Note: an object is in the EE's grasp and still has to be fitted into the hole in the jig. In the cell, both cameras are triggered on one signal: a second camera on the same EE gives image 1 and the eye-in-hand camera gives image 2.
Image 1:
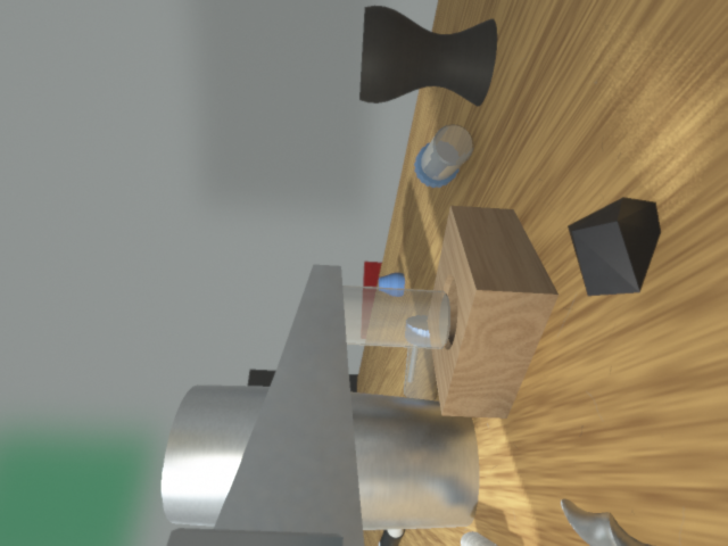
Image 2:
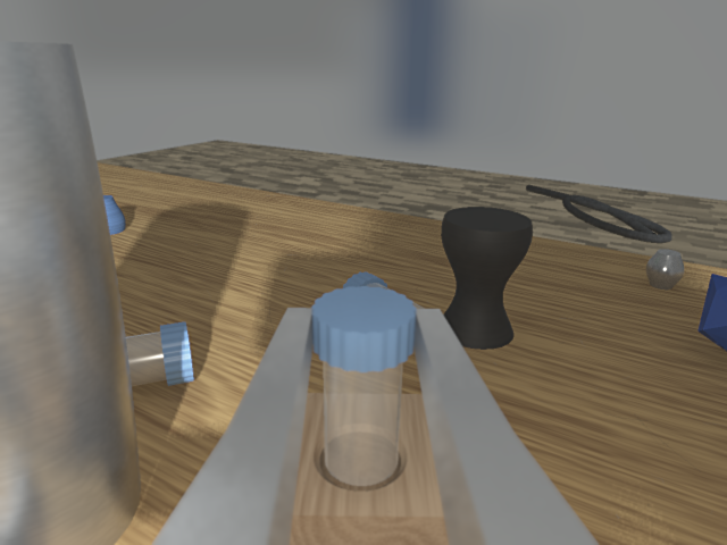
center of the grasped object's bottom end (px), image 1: (444, 319)
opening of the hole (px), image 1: (448, 311)
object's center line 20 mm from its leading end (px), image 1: (386, 316)
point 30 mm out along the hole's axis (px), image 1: (362, 307)
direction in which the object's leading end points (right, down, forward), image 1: [1.00, 0.06, 0.03]
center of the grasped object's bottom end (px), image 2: (361, 460)
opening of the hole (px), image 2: (360, 454)
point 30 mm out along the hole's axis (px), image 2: (362, 362)
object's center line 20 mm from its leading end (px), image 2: (362, 399)
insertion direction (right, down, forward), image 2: [-0.02, 0.93, 0.37]
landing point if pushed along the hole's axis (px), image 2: (361, 466)
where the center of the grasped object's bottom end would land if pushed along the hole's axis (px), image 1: (450, 320)
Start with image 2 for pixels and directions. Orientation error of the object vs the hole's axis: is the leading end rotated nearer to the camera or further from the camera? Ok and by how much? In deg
0°
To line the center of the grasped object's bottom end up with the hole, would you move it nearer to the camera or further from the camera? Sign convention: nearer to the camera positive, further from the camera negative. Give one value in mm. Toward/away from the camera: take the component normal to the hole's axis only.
-4.6
